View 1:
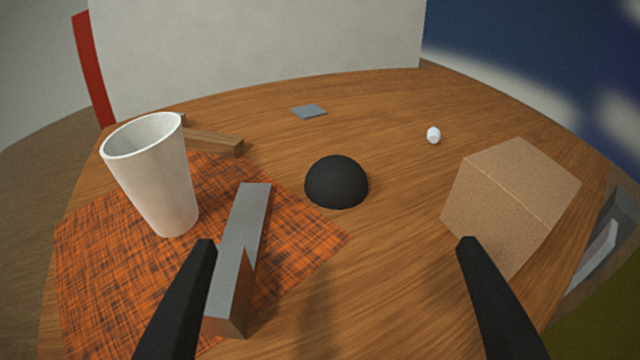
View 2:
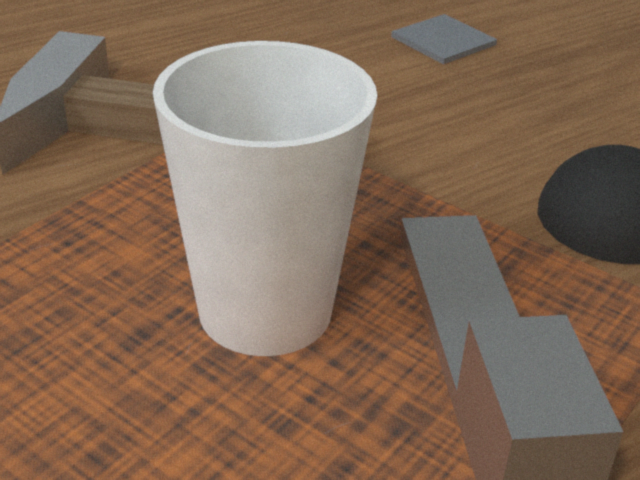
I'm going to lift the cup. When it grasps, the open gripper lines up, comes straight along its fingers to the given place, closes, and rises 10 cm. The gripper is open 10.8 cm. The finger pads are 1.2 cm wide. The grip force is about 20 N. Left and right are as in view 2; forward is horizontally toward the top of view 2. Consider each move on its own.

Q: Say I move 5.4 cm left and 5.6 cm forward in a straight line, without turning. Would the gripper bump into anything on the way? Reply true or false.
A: false

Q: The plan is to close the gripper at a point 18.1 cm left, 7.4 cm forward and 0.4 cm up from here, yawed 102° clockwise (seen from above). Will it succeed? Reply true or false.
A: true

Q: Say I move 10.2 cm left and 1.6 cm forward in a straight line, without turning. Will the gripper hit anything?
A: No

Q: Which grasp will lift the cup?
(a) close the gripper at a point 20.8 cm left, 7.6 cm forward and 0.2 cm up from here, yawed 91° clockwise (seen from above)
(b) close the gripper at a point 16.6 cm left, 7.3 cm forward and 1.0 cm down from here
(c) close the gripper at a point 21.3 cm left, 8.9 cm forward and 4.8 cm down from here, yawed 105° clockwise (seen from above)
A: (b)

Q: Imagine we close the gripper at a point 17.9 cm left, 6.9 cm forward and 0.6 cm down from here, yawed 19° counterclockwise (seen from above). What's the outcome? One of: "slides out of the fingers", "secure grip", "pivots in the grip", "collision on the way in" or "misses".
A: secure grip

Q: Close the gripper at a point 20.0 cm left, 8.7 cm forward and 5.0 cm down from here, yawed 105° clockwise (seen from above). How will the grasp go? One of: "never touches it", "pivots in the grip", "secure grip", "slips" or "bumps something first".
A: slips

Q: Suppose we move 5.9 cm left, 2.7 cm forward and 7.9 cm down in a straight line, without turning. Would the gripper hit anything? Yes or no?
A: Yes

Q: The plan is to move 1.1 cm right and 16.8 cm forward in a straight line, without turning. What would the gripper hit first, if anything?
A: Nothing

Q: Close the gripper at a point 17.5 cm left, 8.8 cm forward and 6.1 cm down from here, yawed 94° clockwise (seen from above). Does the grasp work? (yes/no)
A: yes

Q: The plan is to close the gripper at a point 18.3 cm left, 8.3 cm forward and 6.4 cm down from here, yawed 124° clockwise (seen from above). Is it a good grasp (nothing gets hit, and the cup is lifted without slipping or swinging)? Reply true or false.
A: false

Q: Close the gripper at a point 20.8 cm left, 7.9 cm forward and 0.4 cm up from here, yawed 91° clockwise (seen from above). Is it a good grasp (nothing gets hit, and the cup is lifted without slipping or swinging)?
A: No
